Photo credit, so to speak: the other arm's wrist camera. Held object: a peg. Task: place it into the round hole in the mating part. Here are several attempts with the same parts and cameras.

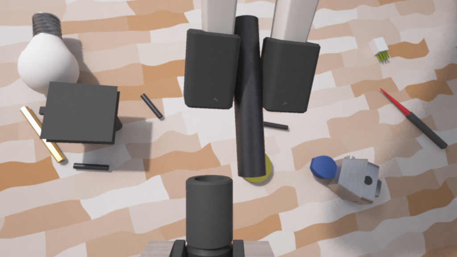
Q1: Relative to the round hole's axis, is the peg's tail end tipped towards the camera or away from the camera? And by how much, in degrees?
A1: 0.8° towards
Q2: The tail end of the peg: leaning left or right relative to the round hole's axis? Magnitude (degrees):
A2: 3.0° left

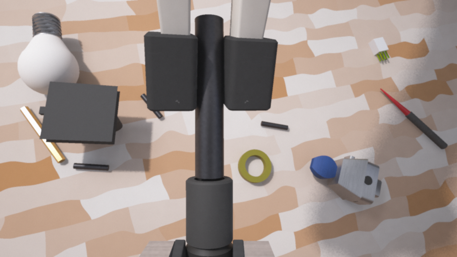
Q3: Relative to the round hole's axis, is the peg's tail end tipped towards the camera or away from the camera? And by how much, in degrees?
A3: 0.0°
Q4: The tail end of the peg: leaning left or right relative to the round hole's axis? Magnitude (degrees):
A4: 0.1° left

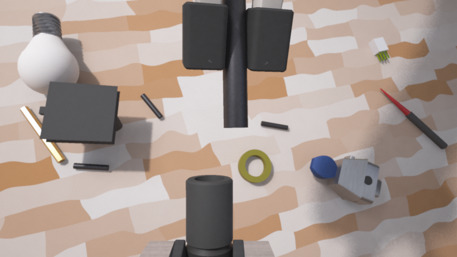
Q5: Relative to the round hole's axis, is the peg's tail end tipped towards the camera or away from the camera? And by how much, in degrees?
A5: 0.3° away
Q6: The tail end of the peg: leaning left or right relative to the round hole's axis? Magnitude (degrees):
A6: 1.0° left

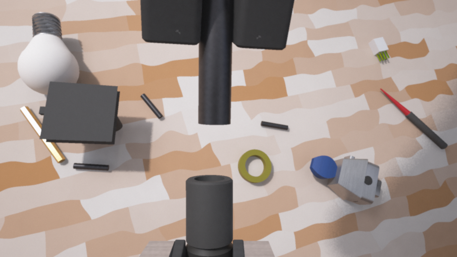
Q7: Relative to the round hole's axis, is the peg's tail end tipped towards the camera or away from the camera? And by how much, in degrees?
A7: 6.2° towards
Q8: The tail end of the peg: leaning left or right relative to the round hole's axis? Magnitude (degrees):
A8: 0.7° right

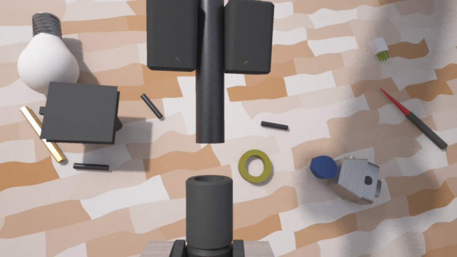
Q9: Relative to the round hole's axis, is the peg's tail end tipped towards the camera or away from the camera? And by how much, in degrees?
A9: 0.2° towards
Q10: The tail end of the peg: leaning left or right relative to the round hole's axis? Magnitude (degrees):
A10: 0.2° left

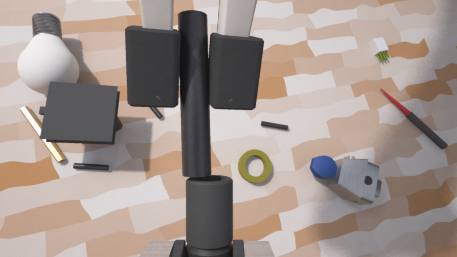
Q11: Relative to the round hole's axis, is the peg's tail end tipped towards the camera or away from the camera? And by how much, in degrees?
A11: 0.8° towards
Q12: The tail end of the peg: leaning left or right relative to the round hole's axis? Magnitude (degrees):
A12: 1.5° left

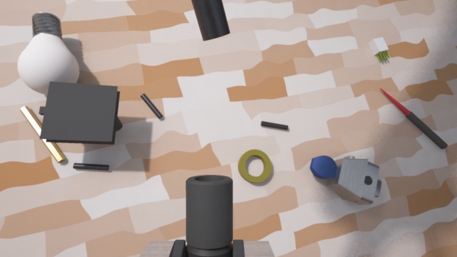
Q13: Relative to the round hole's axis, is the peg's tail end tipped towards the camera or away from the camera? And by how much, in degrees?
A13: 22.5° towards
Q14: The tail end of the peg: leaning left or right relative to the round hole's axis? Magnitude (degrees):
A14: 16.4° left

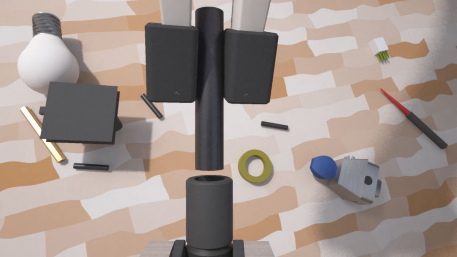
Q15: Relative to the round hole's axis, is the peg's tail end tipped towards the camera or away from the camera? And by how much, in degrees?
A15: 0.0°
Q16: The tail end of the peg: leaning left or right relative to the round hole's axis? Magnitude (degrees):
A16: 0.0°
